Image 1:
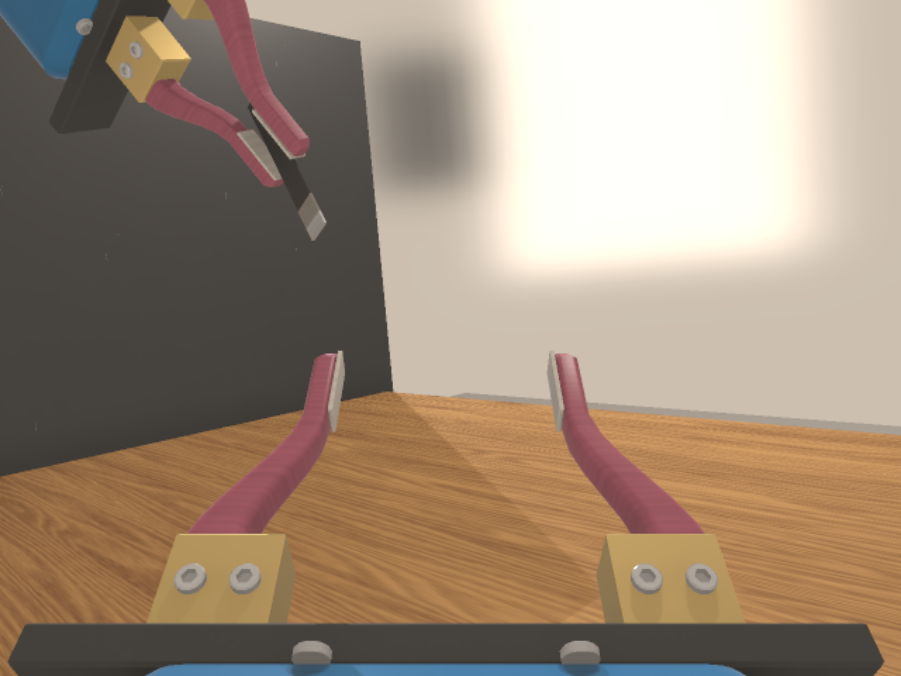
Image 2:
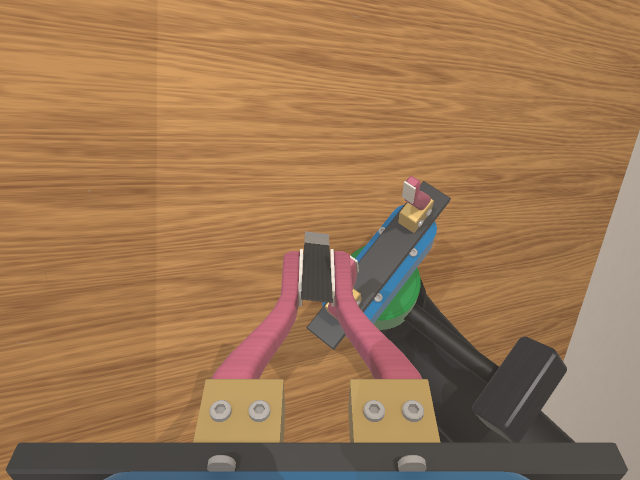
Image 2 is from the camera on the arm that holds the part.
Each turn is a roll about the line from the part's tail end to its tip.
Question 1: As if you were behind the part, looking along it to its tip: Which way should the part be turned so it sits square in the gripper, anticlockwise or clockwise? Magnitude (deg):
7° anticlockwise
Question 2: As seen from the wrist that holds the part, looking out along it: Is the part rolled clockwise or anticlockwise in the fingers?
clockwise
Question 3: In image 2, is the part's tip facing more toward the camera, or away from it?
away
